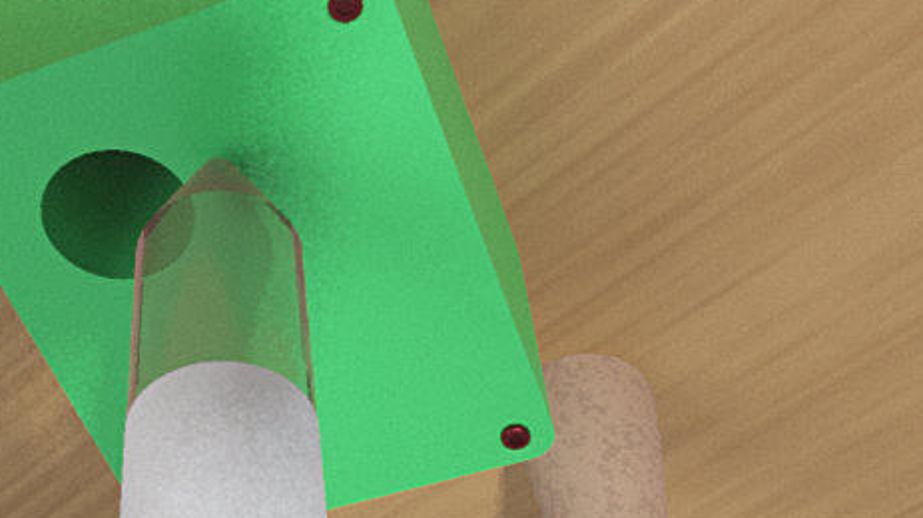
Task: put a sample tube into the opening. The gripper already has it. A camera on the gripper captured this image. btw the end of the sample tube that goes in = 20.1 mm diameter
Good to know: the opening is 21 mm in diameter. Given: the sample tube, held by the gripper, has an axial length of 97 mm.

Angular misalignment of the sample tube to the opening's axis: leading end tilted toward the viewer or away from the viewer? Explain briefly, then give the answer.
If it were straight, the sample tube would be seen about 32° from end-on
It's seen about 34° from end-on
Its back end leans 34 - 32 = 2° away from the viewer, so its leading end points toward the viewer
Final answer: Toward
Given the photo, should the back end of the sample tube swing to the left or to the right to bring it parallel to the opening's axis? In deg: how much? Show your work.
Leading end at (218, 173)
50 mm back along its center line: (222, 447)
If it were straight, that would be at (193, 431)
The difference has a component of 31.7 px to the right
At about 9.72 px/mm, that's 31.7 / 9.72 = 3.3 mm
Its back end leans asin(3.3 / 50) = 4° that way, so its leading end points to the left
Final answer: Left, 4°
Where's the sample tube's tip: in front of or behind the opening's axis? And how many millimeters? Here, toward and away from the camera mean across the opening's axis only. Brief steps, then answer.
Leading end at (218, 173), opening at (117, 216)
Gap along the axis ≈ 1.6 mm
Pushed straight in, it lands at (218, 167)
Its miss has a component of 63.2 px toward the viewer
Scale that way ≈ 6.33 px/mm
Offset = 63.2 / 6.33 = 10.0 mm
Final answer: In front, 10.0 mm
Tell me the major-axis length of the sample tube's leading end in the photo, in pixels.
39 px
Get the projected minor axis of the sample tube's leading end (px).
32 px
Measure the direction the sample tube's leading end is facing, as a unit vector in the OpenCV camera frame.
[0.01, -0.62, 0.79]
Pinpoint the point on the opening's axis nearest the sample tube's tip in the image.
(116, 222)
